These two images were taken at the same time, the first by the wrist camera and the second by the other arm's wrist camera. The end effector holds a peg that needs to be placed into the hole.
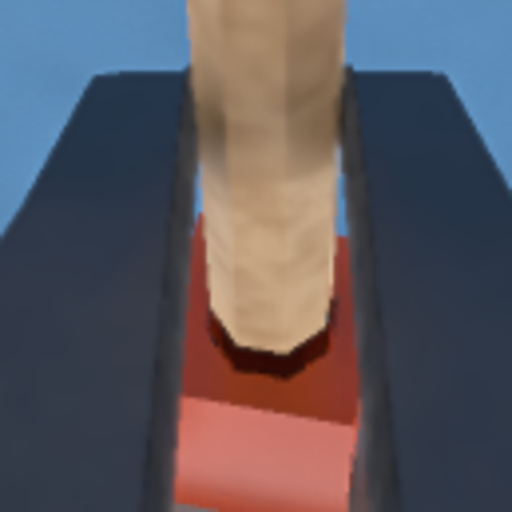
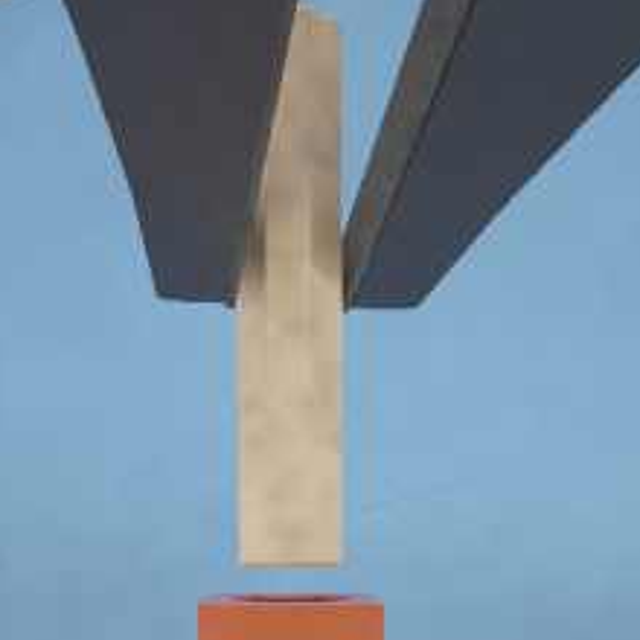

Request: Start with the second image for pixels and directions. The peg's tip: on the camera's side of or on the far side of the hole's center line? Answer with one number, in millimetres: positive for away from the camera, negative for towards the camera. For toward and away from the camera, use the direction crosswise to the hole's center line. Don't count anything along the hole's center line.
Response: 0.0
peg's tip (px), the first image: (272, 296)
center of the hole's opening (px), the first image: (272, 313)
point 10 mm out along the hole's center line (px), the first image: (272, 232)
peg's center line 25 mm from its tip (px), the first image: (269, 51)
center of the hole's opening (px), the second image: (290, 598)
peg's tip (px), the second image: (290, 566)
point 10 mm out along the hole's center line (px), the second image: (290, 451)
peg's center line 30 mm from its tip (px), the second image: (288, 106)
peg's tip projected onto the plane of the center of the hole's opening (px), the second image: (290, 598)
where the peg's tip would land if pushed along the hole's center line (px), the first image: (272, 313)
